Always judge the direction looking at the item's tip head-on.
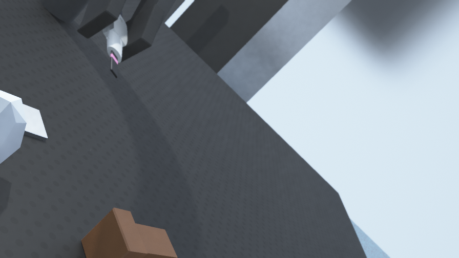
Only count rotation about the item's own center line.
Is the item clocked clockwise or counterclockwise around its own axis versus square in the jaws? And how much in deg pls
clockwise, 20°

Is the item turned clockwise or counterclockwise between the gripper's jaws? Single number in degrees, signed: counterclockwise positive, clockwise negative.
-20
